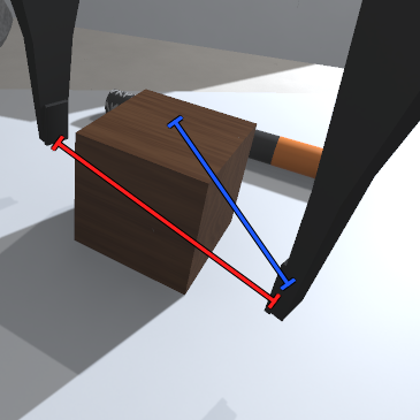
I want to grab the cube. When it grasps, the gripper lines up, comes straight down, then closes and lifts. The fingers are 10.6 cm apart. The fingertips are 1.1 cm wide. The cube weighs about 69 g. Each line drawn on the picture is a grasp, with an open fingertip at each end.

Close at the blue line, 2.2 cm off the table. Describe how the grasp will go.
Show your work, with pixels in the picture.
Open fingertips: (175, 121) and (287, 284)
Way in: clear.
The fingers overlap it by 2.6 cm from their tips.
They meet a corner or a slope.
That's too steep for friction to hold.
Answer: It slips out as the fingers close.
